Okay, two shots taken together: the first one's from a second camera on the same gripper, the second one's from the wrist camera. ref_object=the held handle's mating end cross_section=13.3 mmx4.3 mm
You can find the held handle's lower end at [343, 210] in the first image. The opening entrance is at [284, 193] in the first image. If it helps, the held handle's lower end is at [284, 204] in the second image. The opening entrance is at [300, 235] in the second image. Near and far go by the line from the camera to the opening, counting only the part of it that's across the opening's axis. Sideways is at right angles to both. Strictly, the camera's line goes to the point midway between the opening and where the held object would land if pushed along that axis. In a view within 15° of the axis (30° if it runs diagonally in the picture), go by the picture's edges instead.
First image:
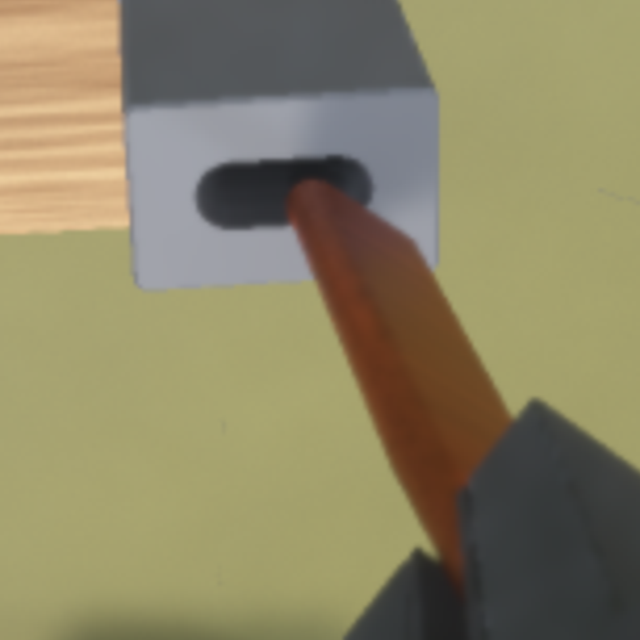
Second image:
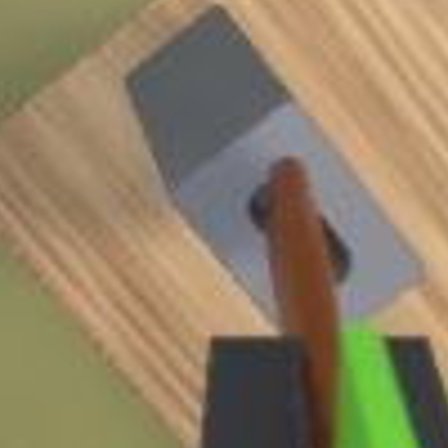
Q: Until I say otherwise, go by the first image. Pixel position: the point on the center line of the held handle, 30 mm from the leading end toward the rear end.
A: [428, 385]
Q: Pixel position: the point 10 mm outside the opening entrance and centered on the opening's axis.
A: [296, 251]
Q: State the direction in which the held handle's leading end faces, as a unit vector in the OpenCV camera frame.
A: [-0.09, -0.26, 0.96]
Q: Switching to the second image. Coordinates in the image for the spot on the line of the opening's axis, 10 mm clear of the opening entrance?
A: [315, 261]
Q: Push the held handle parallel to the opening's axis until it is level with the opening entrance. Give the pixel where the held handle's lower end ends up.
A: [281, 199]
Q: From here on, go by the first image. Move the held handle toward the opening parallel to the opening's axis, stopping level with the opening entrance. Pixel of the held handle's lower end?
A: [340, 198]
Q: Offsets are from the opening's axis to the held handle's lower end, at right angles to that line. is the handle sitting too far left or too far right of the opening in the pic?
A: too far right
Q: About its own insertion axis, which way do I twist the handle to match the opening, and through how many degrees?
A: Counterclockwise, through 38 degrees.
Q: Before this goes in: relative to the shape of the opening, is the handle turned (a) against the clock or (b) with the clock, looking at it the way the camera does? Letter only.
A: b
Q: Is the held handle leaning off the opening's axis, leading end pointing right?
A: no
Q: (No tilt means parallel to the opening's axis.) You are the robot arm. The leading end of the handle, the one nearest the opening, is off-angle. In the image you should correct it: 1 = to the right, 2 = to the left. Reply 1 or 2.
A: 1
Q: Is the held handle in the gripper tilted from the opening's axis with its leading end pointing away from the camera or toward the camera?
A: away
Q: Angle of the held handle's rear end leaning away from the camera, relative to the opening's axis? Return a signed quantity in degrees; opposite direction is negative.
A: -4
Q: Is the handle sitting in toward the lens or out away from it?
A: out
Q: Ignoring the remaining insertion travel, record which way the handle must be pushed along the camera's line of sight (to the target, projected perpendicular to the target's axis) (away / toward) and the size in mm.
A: Toward, 1.8 mm
